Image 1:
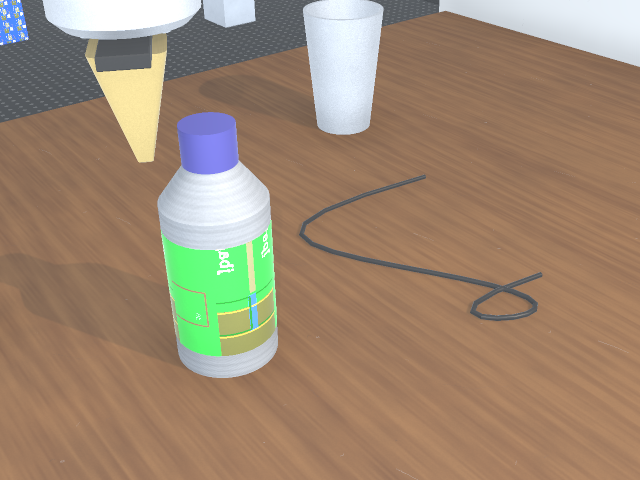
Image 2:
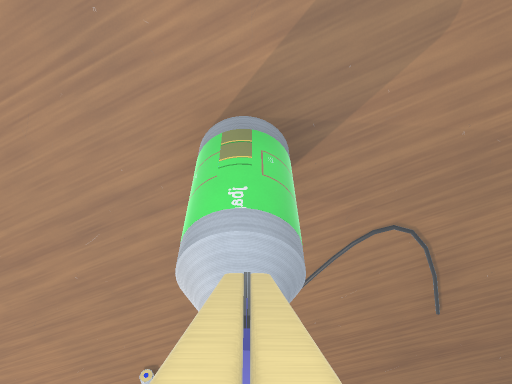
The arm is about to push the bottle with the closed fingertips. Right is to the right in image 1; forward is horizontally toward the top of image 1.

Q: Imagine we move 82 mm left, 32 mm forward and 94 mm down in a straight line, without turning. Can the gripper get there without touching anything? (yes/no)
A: yes
